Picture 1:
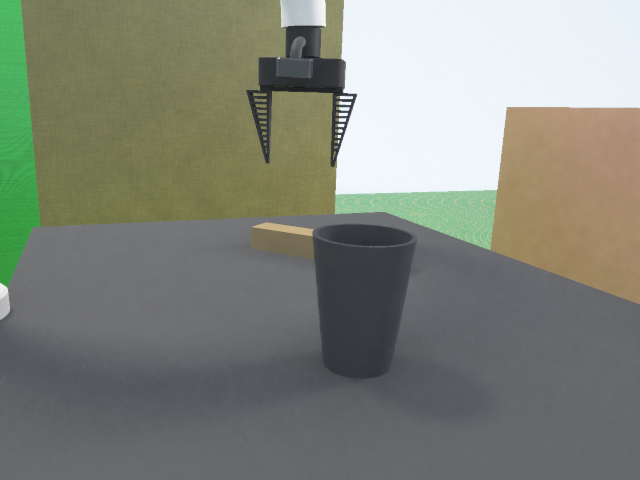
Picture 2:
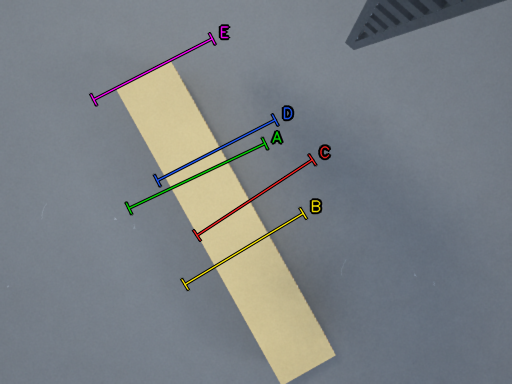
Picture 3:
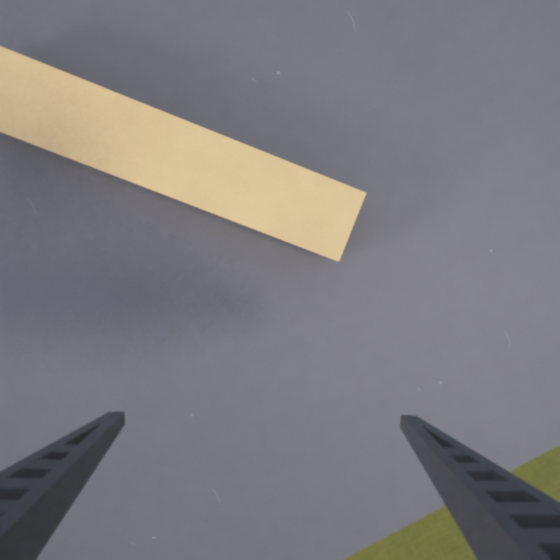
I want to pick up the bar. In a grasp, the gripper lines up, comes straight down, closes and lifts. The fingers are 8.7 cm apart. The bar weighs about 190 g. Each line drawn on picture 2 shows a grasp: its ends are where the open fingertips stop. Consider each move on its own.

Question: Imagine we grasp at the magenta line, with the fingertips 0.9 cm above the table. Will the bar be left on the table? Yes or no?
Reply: Yes

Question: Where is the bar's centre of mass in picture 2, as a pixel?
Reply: (227, 220)

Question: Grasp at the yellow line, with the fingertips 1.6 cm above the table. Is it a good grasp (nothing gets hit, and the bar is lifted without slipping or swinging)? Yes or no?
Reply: Yes

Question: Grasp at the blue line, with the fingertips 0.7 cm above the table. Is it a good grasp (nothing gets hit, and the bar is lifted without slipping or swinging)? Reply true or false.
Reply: true

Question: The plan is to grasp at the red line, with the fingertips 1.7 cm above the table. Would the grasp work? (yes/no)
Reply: yes
